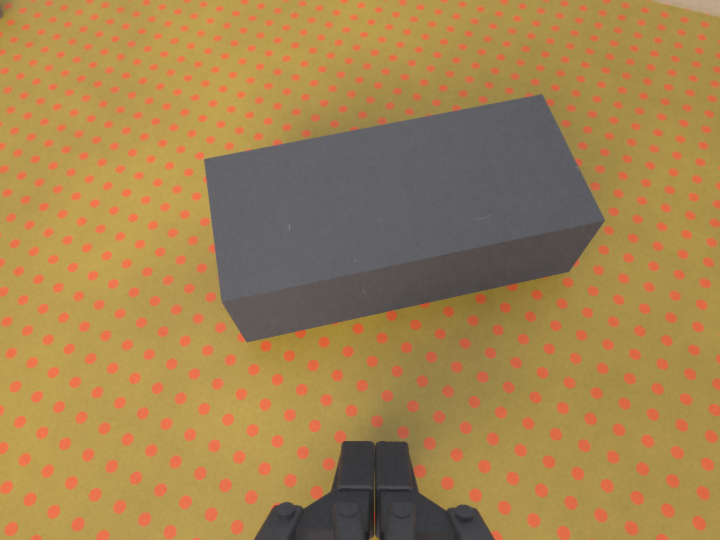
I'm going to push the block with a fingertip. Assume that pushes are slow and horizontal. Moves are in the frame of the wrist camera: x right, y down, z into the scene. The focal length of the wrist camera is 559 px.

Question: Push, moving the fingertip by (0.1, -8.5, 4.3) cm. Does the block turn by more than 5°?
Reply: Yes
